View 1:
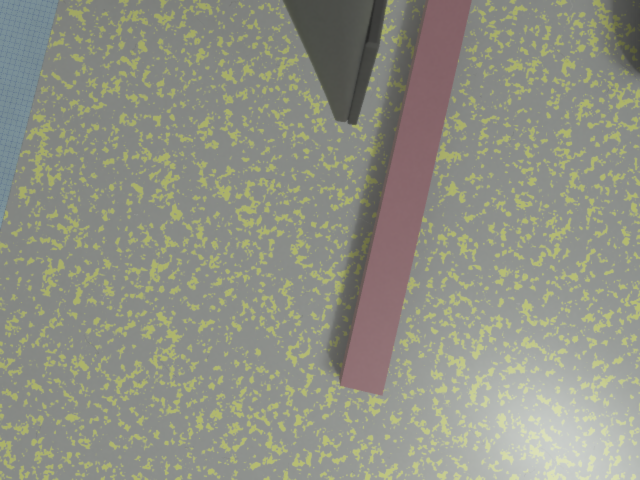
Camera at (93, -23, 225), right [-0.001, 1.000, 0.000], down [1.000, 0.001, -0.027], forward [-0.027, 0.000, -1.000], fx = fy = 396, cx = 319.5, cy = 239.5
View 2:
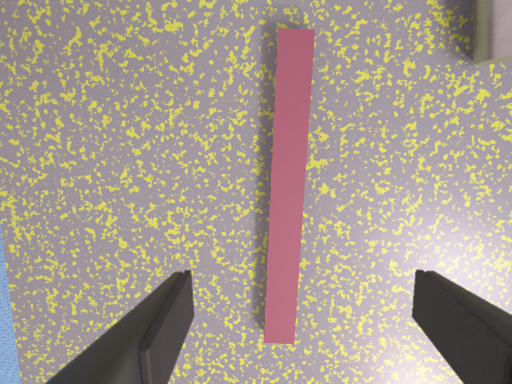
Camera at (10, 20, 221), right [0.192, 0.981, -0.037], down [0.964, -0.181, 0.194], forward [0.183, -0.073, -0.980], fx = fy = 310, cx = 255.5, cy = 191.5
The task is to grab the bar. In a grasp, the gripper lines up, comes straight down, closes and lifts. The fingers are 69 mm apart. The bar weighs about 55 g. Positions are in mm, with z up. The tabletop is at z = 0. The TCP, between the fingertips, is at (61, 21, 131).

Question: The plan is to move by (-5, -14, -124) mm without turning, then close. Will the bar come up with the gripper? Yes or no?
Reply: Yes

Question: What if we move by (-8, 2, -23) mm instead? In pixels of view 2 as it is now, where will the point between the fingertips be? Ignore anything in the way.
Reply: (297, 242)

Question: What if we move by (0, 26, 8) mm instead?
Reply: (395, 292)
